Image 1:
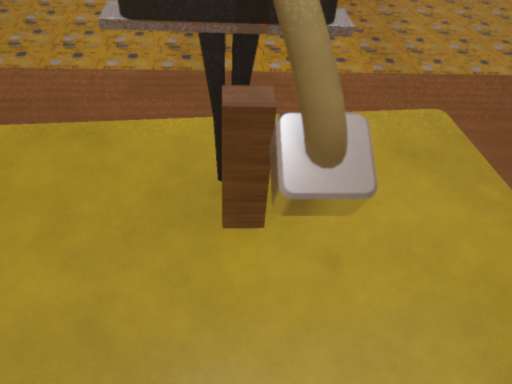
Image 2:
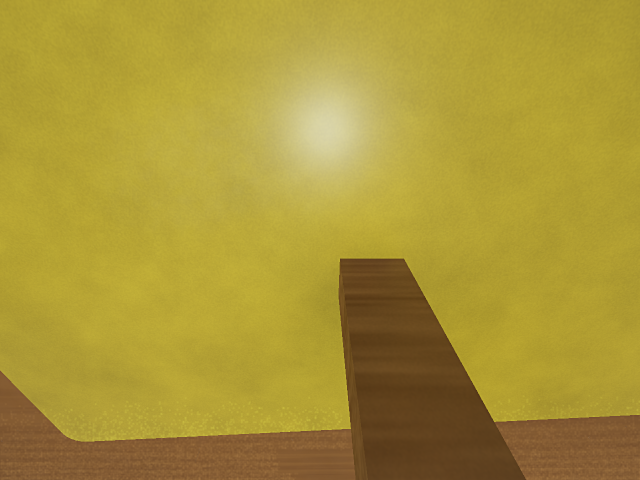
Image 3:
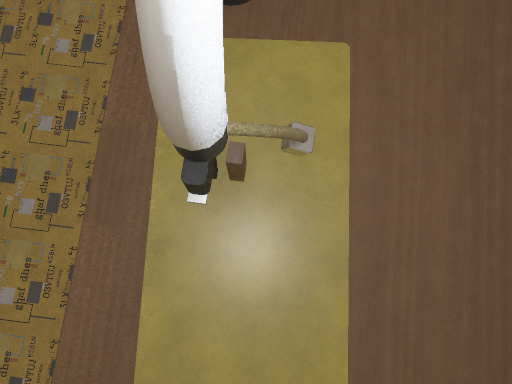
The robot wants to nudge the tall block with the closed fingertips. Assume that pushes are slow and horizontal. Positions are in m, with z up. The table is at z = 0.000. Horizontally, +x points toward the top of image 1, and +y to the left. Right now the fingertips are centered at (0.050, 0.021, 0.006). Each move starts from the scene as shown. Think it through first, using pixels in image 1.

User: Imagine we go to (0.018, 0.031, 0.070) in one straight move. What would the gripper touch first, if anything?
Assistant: Path of the gripper's tip: (227, 177) to (206, 125)
Height above the table: 0.006 m to 0.070 m
After 0.036 m, a finger hits the tall block at (225, 85).
Answer: The tall block

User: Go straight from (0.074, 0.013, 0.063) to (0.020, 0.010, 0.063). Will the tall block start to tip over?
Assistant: Center of mass: (245, 164)
Path: (242, 85) to (245, 136)
The push is 0.063 m up, and the edge of the base is 0.010 m past the center of mass.
Tipping takes table friction over about 0.2, and most tables have more.
Answer: Yes.

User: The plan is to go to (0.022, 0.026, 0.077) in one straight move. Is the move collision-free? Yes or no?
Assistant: Path of the gripper's tip: (227, 177) to (216, 112)
Height above the table: 0.006 m to 0.077 m
After 0.041 m, a finger hits the tall block at (229, 85).
Answer: No
